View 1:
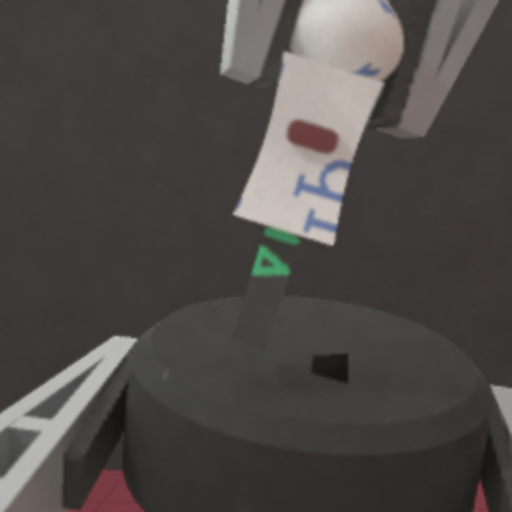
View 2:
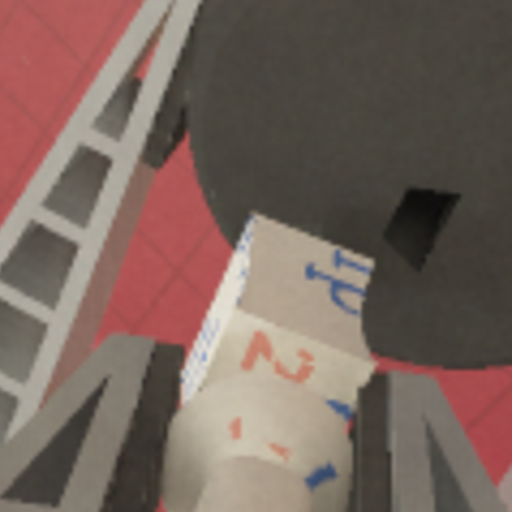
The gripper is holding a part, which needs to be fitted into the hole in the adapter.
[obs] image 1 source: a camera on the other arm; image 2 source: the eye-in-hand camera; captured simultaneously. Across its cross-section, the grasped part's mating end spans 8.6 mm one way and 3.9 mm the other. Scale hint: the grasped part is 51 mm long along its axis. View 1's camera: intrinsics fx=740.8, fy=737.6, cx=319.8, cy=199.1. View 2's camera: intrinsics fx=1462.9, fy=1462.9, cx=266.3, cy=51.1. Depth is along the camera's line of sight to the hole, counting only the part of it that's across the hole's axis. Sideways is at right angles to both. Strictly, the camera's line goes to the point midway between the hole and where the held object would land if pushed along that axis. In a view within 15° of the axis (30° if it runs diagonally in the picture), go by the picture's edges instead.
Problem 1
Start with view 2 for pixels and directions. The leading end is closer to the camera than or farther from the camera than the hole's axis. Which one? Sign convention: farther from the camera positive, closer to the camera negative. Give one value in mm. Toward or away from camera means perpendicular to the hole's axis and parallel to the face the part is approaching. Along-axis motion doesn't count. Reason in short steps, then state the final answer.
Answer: View 2: leading end at (284, 255), hole at (417, 223)
View 1: leading end at (251, 337), hole at (330, 365)
Let g be the gap along the axis, d the offset away from view 2's camera, and s the offset to the right in view 2
s ≈ -9.3 mm
In view 2 it looks 7.6 mm out along the axis: 0.51 g + 0.86 d + 0.06 s = 7.6
In view 1 it looks 1.8 mm out along the axis: 0.93 g - 0.38 d + 0.01 s = 1.8
Solving: g = 4.8 mm, d = 6.7 mm
Answer: +6.7
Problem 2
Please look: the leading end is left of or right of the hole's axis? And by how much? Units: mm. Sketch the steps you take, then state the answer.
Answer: Leading end at (284, 255), hole at (417, 223)
Gap along the axis ≈ 4.8 mm
Pushed straight in, it lands at (299, 230)
Its miss has a component of 101.9 px left
Scale that way ≈ 10.92 px/mm
Offset = 101.9 / 10.92 = 9.3 mm
Answer: left, 9.3 mm
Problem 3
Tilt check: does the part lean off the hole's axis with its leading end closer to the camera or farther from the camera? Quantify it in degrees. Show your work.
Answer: Leading end at (284, 255)
30 mm back along its center line: (262, 428)
If it were straight, that would be at (166, 459)
The difference has a component of 62.8 px closer to the camera
At about 10.7 px/mm, that's 62.8 / 10.7 = 5.9 mm
Its rear end leans asin(5.9 / 30) = 11° that way, so its leading end points farther from the camera
Answer: farther, 11°
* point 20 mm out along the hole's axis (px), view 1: (351, 205)
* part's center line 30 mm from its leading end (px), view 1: (330, 84)
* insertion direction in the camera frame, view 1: [-0.12, 0.98, 0.17]
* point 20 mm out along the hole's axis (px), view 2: (364, 343)
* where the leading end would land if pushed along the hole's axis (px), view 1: (246, 377)
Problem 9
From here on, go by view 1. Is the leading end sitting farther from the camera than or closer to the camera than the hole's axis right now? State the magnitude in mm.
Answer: closer, 6.3 mm
